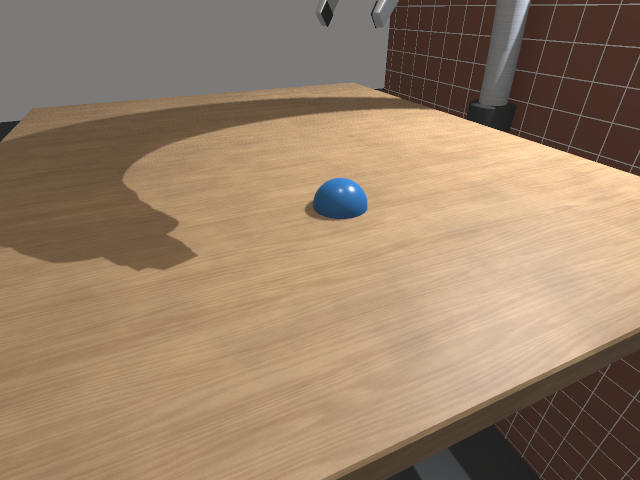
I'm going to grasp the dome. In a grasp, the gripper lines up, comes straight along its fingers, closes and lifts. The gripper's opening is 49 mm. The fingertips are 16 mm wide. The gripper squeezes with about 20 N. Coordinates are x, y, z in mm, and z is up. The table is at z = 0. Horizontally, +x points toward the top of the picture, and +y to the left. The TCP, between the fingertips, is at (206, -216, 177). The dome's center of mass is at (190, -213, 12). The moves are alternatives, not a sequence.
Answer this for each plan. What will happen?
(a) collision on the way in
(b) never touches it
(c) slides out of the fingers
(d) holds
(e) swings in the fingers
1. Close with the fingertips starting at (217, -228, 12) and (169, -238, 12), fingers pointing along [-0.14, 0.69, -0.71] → c
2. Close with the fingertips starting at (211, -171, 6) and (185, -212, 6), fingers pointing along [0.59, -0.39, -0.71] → a
